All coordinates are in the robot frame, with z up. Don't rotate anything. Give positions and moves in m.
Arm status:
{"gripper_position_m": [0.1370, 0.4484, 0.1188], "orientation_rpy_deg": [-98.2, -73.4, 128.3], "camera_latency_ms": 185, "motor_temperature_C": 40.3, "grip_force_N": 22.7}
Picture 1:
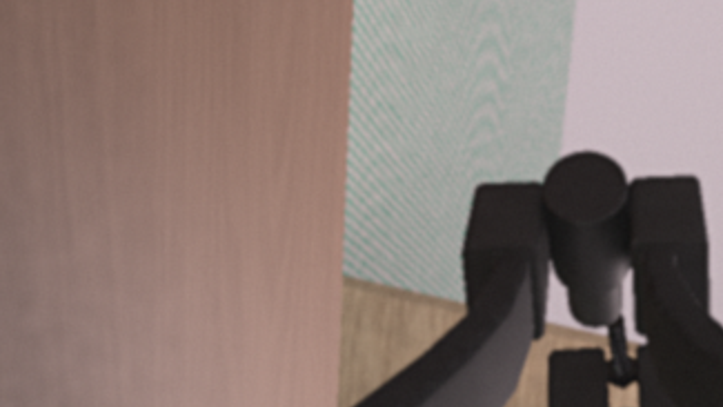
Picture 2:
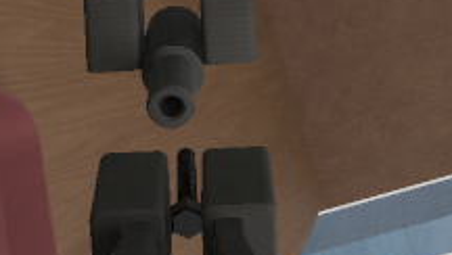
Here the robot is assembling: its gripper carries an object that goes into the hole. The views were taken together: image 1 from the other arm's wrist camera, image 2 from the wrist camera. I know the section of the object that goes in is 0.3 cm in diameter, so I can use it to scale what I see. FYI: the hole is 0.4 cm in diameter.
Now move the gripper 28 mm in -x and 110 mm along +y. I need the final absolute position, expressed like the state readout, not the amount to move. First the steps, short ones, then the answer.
Now at [0.1370, 0.4484, 0.1188]
Move by [-0.0280, 0.1100, 0.0000]
x: 0.1370 - 0.0280 = 0.1090
y: 0.4484 + 0.1100 = 0.5584
z: 0.1188 + 0.0000 = 0.1188
Answer: [0.1090, 0.5584, 0.1188]
